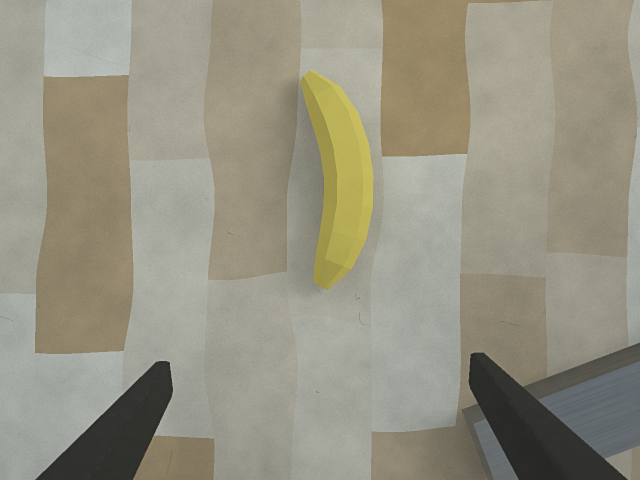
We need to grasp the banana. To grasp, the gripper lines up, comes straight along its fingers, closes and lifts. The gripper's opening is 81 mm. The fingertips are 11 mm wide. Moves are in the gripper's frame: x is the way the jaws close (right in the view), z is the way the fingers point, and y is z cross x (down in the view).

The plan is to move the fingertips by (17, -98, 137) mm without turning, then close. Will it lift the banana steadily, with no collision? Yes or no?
No

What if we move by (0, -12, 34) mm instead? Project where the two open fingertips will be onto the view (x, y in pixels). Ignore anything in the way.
(197, 288) and (437, 282)

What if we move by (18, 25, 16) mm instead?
(249, 416) and (502, 409)

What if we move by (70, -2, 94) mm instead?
(381, 257) and (552, 252)

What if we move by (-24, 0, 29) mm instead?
(125, 329) and (368, 323)
